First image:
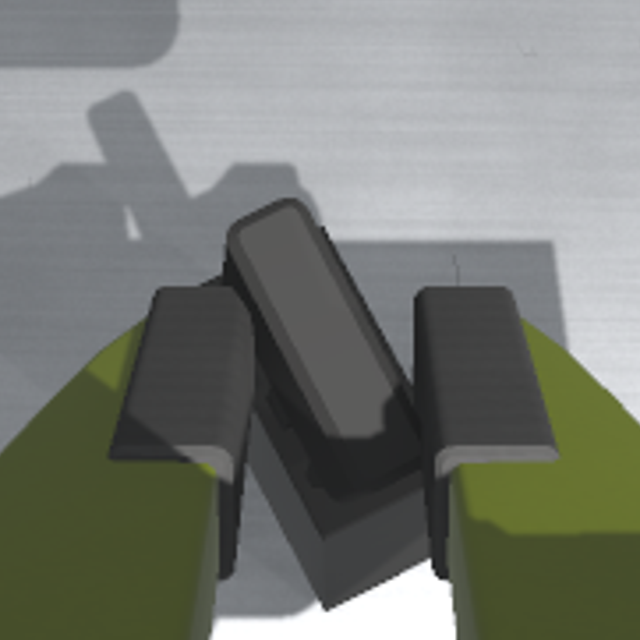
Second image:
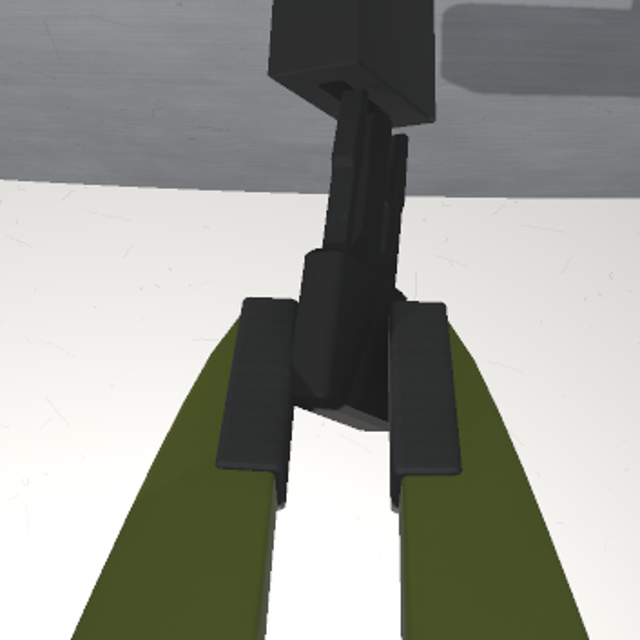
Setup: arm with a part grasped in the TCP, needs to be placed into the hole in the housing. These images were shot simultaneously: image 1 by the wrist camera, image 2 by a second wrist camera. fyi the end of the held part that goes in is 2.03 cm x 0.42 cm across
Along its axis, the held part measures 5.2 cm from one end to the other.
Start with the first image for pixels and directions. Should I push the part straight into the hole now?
No. Tilt the part's tail end 4 degrees left and 10 degrees farther from the camera, pivoting on its tip. Shift the part 3.7 mm right and 4.3 mm farther from the camera. Then guide it straight in.
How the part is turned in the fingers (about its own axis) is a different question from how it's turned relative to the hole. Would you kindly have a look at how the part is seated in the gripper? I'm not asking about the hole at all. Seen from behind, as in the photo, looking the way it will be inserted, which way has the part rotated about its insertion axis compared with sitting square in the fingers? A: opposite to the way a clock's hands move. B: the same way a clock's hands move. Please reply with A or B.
A
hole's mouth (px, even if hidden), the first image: (323, 377)
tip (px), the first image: (291, 406)
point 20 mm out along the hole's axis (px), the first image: (321, 321)
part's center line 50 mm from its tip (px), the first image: (327, 345)
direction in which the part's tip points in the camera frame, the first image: [-0.08, 0.25, 0.97]
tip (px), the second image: (376, 115)
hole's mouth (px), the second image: (357, 102)
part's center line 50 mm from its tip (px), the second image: (345, 405)
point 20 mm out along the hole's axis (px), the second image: (354, 211)
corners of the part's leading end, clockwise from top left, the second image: (341, 91), (364, 87), (409, 138), (388, 141)
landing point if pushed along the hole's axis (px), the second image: (377, 93)
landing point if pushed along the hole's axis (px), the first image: (291, 416)
